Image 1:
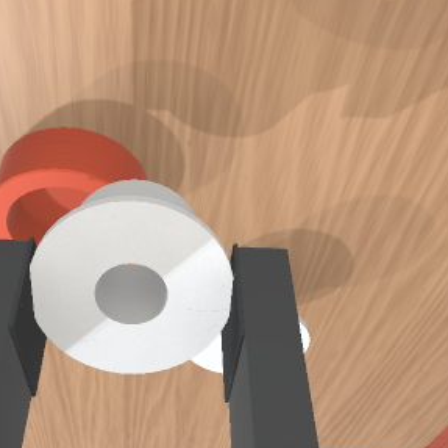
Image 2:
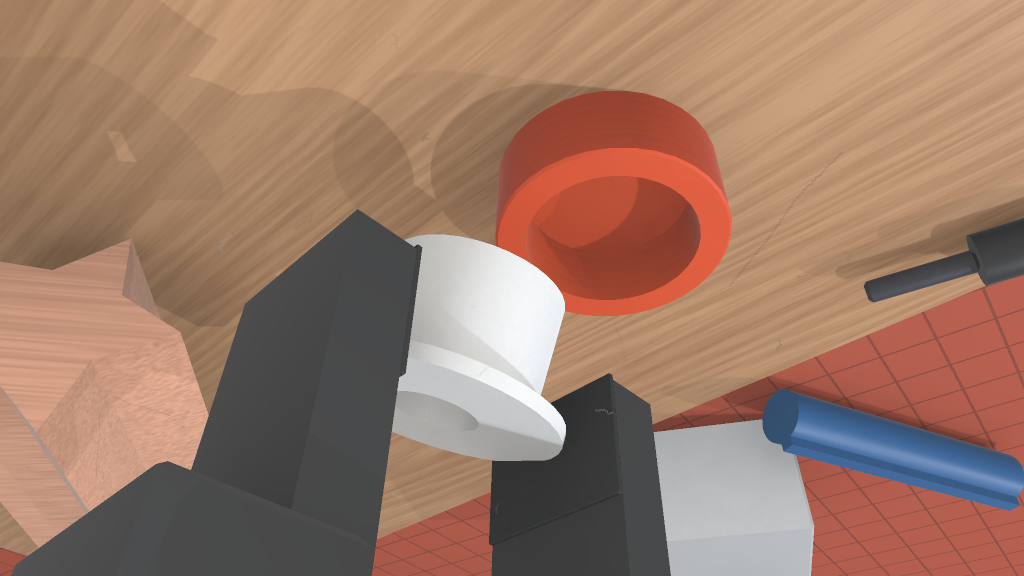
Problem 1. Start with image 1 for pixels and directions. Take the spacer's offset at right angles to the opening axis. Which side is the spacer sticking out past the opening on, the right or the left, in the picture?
right
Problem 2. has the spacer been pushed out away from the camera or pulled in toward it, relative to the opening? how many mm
pulled in toward the camera, 14.0 mm
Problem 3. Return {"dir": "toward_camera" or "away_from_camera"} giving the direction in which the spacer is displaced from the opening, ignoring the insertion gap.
{"dir": "toward_camera"}
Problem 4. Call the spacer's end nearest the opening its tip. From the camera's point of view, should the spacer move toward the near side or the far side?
Toward the far side.
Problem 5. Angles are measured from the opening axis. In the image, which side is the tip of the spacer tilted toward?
Right
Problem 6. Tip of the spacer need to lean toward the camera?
Yes
